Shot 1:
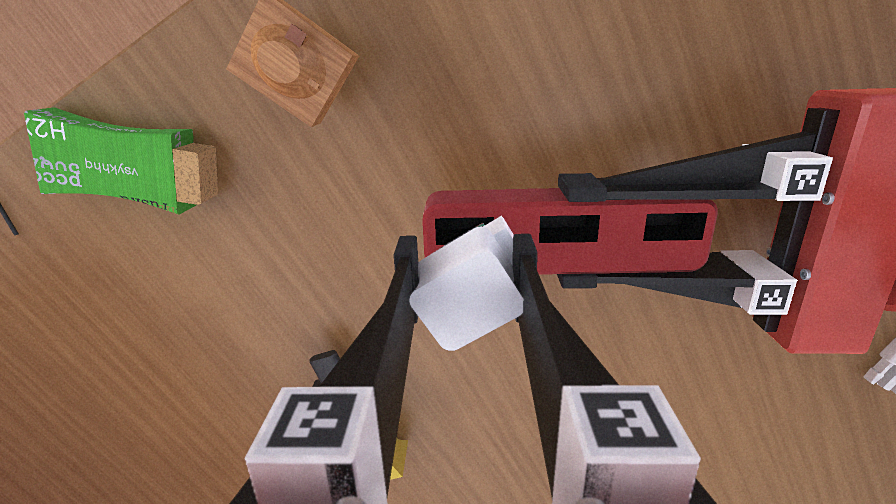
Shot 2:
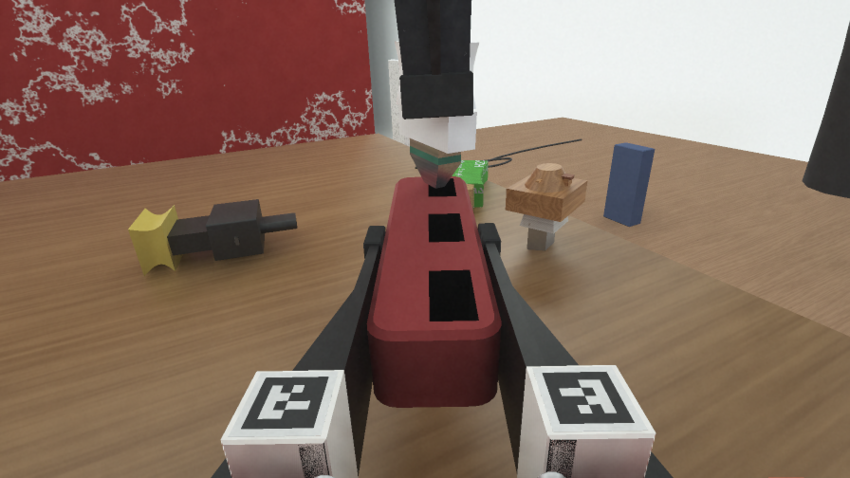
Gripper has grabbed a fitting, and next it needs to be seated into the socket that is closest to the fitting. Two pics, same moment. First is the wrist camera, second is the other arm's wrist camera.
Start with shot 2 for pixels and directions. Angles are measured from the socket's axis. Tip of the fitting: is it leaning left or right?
Left.
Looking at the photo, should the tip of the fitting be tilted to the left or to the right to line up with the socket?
To the right.
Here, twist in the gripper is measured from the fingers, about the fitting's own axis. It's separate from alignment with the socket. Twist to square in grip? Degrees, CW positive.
+31.0°
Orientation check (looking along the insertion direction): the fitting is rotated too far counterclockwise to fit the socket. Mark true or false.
True
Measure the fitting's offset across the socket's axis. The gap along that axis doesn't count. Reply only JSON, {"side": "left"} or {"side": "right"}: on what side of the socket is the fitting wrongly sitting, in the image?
{"side": "left"}
